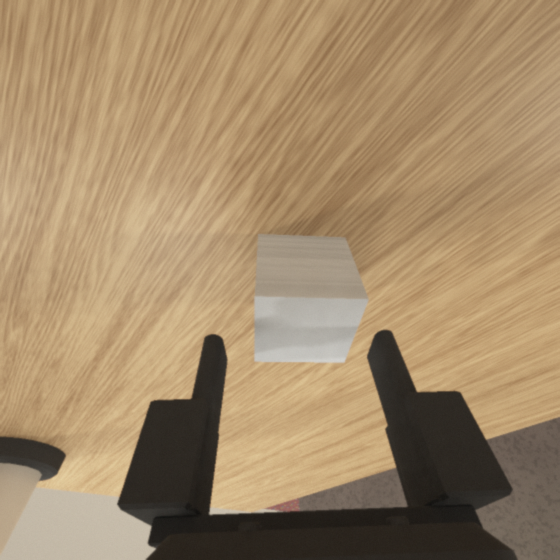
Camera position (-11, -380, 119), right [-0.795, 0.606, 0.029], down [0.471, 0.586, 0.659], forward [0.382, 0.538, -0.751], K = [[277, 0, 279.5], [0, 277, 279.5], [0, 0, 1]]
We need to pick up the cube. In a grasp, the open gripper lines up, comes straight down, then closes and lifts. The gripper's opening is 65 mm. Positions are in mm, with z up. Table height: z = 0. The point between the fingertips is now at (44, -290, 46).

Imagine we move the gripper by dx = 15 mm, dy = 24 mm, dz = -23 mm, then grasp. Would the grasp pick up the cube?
No.

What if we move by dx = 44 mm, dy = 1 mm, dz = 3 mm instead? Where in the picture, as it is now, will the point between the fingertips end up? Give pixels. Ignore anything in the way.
(227, 384)

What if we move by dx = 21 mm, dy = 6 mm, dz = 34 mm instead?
(270, 445)
